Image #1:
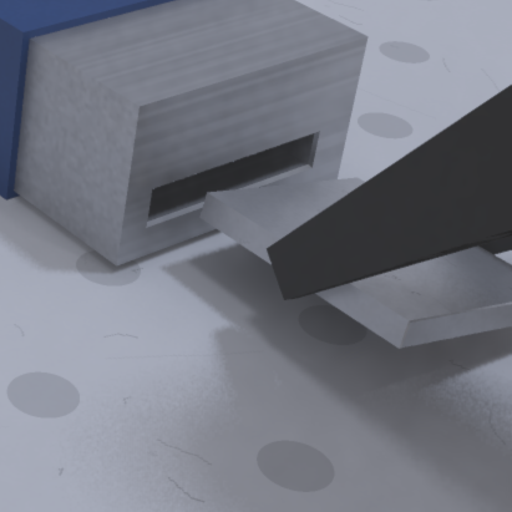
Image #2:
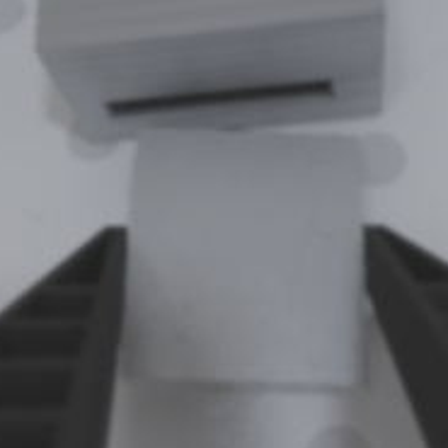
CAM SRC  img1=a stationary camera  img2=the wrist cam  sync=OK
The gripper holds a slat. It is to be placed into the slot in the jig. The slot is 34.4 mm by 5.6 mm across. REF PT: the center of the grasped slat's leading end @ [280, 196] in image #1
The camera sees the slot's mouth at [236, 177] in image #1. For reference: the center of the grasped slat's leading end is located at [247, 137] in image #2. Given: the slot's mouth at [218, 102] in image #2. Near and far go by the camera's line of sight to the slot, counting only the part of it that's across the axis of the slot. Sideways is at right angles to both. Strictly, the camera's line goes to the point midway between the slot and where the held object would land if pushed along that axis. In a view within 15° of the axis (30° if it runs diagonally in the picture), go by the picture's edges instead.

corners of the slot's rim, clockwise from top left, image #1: [154, 191], [317, 134], [310, 165], [149, 223]
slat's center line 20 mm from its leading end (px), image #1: [380, 257]
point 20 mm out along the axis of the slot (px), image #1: [336, 240]
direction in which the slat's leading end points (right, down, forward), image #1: [-0.54, -0.40, 0.74]
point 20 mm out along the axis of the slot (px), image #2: [221, 223]
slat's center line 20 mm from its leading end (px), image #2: [245, 260]
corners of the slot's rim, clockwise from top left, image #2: [104, 103], [331, 80], [333, 100], [114, 121]
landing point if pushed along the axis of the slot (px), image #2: [246, 104]
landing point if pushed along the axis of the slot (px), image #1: [253, 179]

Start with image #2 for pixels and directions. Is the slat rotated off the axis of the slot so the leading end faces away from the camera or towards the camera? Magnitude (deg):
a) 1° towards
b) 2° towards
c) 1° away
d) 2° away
d

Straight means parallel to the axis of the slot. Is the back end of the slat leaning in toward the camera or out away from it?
toward

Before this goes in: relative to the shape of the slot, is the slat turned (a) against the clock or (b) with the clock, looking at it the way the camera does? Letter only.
b

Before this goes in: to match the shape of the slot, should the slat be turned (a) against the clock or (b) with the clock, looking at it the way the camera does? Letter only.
a

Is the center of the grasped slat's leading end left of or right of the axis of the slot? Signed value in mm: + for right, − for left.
4.2

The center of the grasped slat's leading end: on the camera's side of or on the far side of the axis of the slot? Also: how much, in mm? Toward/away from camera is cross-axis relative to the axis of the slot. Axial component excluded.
0.9 mm to the far side

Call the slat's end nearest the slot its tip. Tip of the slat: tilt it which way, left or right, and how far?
3° to the left

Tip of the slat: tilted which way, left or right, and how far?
3° to the right
